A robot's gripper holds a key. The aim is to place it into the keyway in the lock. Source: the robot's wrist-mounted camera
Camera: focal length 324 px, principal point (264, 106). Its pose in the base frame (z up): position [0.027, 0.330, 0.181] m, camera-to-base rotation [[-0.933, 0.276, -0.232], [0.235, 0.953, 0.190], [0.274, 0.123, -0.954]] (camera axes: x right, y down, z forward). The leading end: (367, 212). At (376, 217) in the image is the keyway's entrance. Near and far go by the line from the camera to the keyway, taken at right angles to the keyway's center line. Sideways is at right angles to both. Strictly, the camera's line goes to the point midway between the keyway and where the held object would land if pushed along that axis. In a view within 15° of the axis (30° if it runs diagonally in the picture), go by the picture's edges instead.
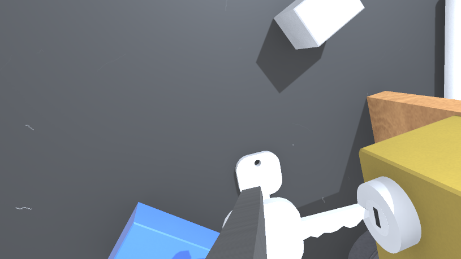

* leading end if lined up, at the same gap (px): (371, 219)
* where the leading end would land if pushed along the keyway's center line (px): (373, 209)
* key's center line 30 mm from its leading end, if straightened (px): (292, 243)

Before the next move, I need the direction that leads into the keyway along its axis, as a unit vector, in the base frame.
[-1.00, 0.00, 0.00]

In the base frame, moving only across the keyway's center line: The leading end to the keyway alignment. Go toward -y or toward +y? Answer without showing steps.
+y

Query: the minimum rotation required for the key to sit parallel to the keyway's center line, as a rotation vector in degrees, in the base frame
[0, -1, 7]

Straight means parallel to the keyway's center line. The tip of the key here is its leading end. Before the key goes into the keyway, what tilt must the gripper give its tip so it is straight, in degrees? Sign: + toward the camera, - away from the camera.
+4°

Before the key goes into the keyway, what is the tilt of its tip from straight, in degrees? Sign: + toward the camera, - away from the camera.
-4°

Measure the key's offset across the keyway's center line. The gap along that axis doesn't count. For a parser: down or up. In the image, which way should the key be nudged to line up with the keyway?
down

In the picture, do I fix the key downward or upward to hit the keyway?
Fix it downward in the picture.

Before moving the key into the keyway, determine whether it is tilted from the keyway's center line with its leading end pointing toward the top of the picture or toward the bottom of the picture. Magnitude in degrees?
down, 6 deg
